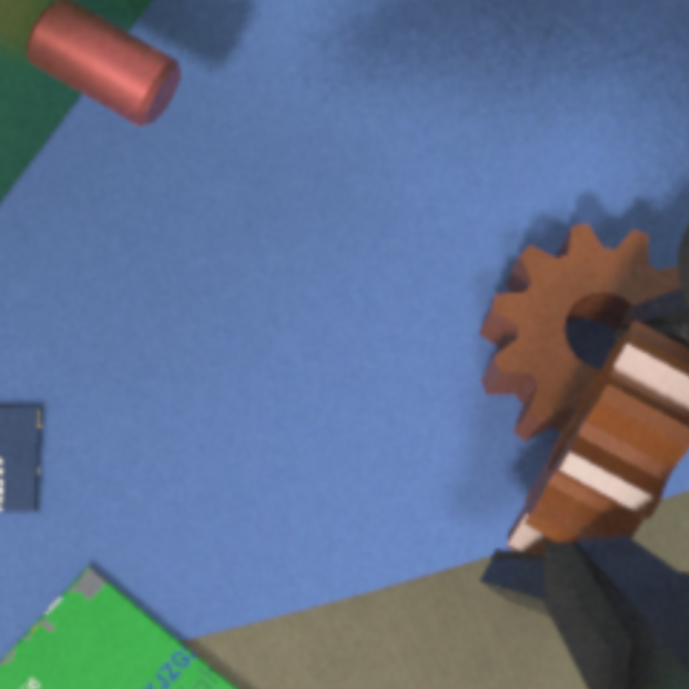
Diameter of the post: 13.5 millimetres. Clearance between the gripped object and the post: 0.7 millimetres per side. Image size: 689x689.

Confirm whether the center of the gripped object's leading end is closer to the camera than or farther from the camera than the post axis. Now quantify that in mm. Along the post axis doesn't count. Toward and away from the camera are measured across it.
3.9 mm closer

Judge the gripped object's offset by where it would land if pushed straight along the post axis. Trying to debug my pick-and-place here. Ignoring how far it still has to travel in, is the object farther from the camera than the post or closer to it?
Closer
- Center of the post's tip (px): (163, 96)
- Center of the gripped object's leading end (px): (570, 433)
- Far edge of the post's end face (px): (170, 101)
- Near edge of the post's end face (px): (156, 91)
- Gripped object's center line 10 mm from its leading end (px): (623, 461)
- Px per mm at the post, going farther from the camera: 1.5
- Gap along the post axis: 88.9 mm
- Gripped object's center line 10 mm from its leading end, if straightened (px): (623, 461)
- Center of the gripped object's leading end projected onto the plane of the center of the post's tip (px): (112, 171)
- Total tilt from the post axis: 0.0°
